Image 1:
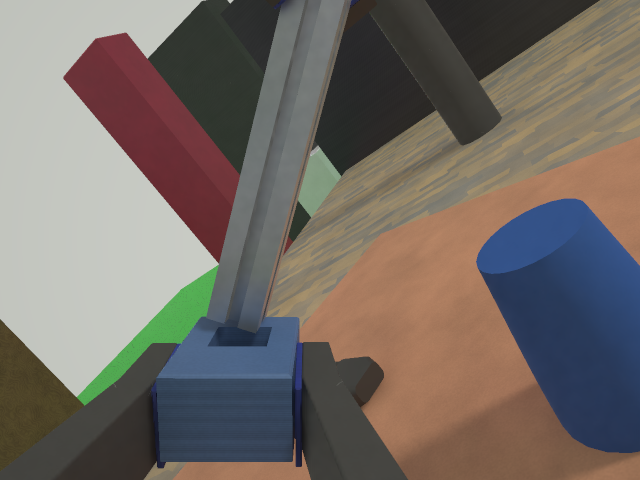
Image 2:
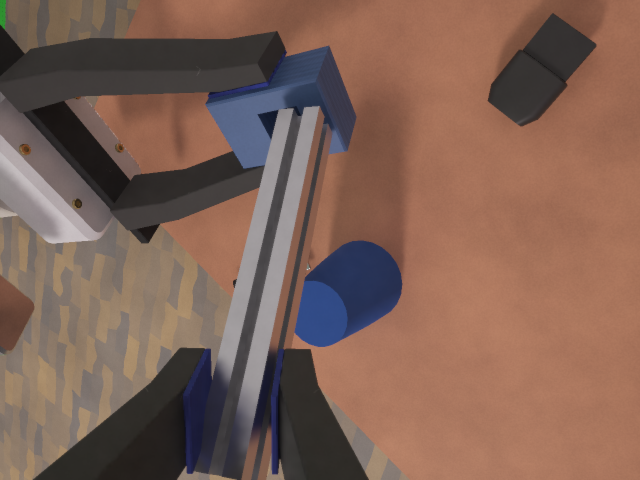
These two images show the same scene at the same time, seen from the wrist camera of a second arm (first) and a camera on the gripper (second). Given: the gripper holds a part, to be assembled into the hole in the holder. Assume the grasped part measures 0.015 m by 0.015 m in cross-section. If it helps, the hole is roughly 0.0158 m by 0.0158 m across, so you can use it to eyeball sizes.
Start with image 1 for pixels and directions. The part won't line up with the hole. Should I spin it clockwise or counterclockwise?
Spin it 5.9° counterclockwise.
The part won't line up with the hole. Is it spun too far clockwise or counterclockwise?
It's spun 5.9° too far clockwise.
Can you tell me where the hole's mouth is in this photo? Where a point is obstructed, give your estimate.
[241, 336]
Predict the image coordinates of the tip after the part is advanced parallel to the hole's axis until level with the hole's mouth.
[237, 324]
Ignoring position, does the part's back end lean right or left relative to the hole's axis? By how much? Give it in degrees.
right, 14.6 degrees
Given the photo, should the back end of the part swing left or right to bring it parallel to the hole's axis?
left
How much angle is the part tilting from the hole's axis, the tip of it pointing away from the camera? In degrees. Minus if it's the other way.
6.6
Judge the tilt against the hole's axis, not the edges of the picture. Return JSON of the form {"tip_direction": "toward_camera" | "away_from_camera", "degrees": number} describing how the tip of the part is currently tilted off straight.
{"tip_direction": "away_from_camera", "degrees": 6.6}
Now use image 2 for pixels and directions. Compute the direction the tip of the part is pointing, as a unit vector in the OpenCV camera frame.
[0.17, -0.90, 0.40]
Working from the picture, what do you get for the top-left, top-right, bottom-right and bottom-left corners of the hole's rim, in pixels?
[257, 114], [296, 105], [313, 141], [275, 148]
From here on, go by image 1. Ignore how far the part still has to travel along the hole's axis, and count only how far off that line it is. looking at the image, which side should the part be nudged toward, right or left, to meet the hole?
right
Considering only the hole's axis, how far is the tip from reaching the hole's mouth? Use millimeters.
3 mm
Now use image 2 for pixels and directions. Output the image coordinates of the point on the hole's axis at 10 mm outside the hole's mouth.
[278, 145]
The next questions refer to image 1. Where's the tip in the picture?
[237, 316]
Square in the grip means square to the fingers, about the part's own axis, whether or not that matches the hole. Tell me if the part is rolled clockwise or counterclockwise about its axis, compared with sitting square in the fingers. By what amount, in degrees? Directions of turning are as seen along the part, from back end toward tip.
counterclockwise, 19.2 degrees
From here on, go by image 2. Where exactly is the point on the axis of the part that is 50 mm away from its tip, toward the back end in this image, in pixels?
[278, 250]
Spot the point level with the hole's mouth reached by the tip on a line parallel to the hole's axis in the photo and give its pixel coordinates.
[307, 117]
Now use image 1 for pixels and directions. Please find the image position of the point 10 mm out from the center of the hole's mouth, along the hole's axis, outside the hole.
[240, 301]
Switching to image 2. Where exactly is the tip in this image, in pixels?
[306, 121]
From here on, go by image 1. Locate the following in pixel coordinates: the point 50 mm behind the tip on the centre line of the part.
[279, 153]
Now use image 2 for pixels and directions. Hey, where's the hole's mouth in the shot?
[285, 127]
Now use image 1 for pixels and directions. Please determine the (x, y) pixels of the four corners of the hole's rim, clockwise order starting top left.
[218, 327], [272, 327], [266, 346], [207, 346]
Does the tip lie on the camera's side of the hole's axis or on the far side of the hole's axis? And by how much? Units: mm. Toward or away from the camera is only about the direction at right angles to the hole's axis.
far side, 10 mm
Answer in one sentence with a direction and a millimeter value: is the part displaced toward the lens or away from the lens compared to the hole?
It is displaced 10 mm away from the lens.
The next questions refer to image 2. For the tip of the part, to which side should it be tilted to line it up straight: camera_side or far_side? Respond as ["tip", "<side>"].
["tip", "far_side"]
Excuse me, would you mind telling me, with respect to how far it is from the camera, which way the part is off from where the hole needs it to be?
Too near the camera
